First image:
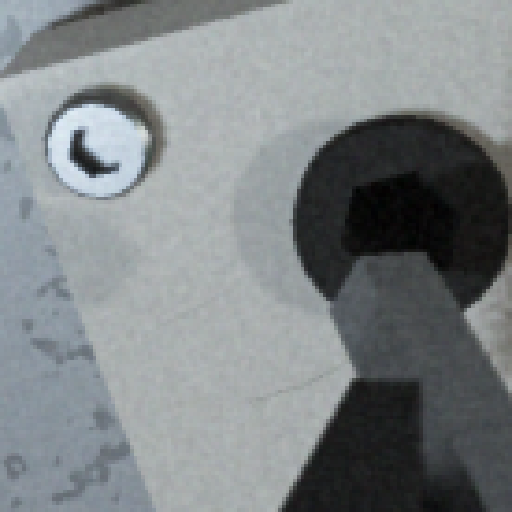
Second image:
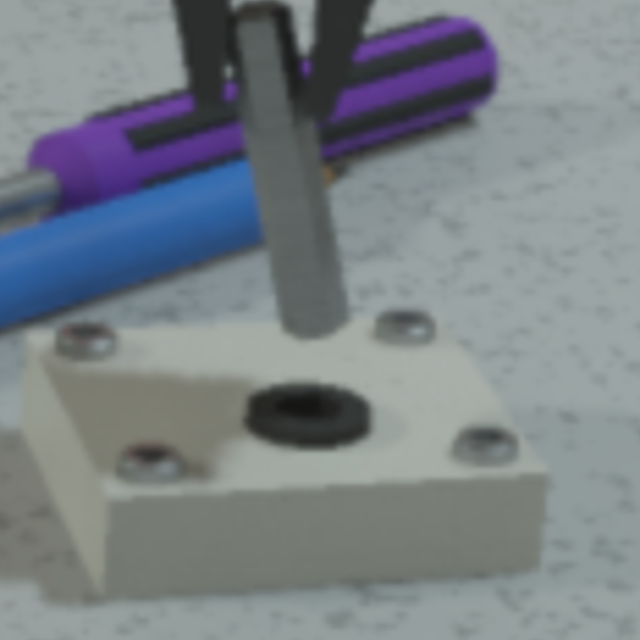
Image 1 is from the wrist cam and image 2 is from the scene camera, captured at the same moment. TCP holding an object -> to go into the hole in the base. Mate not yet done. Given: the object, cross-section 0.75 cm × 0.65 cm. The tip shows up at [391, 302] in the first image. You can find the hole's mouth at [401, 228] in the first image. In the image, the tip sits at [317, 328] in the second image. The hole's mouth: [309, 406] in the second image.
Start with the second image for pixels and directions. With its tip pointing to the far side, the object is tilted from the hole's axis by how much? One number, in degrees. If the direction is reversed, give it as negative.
0
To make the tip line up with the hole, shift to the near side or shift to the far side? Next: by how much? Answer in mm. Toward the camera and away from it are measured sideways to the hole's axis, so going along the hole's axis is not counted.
1.4 mm to the near side
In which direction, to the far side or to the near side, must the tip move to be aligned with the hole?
near side
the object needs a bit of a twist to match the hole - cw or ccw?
ccw
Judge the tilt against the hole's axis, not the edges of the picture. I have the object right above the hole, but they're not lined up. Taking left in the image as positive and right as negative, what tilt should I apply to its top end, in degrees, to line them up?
-14°
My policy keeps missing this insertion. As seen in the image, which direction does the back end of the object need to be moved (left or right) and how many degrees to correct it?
Right, 14 degrees
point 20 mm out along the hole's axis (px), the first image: [381, 363]
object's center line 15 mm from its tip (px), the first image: [446, 411]
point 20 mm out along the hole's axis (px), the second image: [323, 231]
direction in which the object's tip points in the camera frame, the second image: [0.13, 0.94, 0.30]
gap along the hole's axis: 8.4 mm
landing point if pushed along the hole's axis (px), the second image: [311, 401]
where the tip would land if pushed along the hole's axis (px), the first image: [398, 250]
